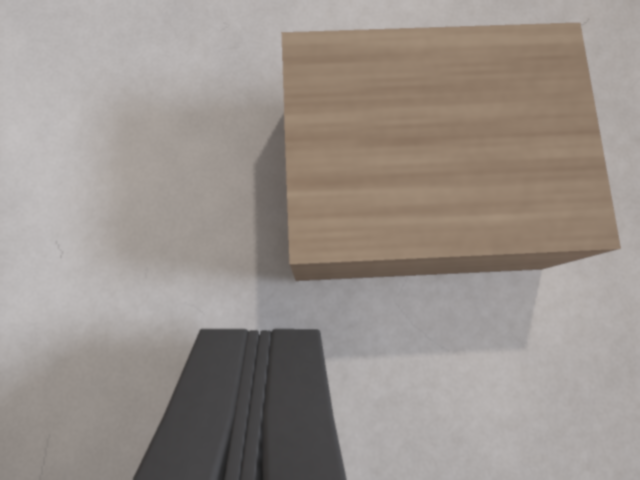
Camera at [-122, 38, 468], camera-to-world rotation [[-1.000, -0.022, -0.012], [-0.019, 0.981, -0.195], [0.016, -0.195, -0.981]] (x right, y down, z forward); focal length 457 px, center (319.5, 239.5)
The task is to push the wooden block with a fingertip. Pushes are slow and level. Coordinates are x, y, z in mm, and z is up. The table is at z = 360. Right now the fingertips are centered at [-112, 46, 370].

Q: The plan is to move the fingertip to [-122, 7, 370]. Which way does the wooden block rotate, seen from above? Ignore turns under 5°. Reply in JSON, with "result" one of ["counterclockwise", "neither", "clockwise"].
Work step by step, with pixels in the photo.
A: The push goes from [263, 368] to [317, 188].
In the photo, it goes mostly up.
The center of mass is at [425, 163]. Projected to the push's height, it's at [421, 169].
The push's line passes left of the center of mass.
Pushing up, left of the center of mass, turns it clockwise.
Answer: {"result": "clockwise"}
